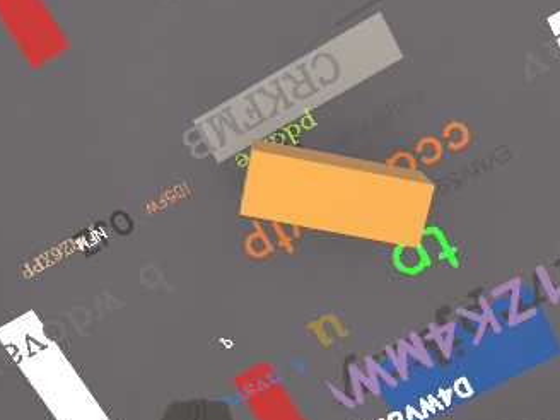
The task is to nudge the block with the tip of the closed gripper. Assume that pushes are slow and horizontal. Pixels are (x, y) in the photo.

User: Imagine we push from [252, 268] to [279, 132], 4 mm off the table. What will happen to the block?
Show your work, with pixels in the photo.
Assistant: In the photo, it goes mostly up.
The center of mass is at [333, 191]. Projected to the push's height, it's at [331, 187].
The push's line passes left of the center of mass.
Pushing up, left of the center of mass, turns it clockwise.
Answer: It slides, and turns clockwise by about 45° (seen from above).
